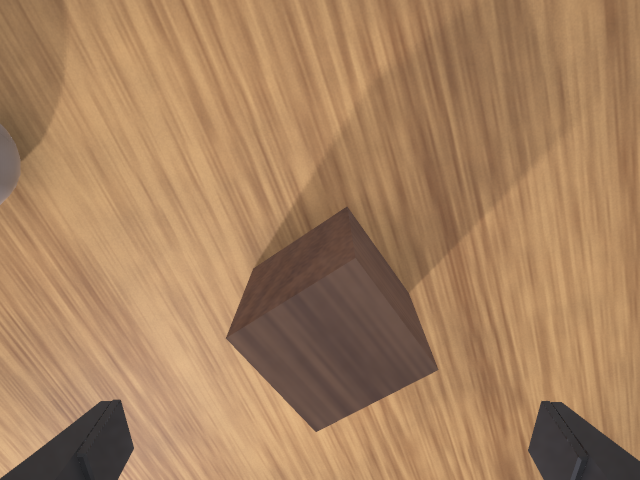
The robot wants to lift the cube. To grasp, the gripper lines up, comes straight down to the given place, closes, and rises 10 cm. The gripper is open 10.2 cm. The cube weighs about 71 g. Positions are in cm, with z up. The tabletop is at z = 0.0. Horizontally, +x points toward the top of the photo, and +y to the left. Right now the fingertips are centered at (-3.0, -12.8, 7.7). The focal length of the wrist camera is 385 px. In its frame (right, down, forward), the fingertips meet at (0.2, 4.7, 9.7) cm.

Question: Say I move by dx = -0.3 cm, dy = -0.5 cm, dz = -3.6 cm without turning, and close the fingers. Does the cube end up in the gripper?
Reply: Yes

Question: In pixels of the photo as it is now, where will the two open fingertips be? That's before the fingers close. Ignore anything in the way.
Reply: (195, 342) and (494, 342)
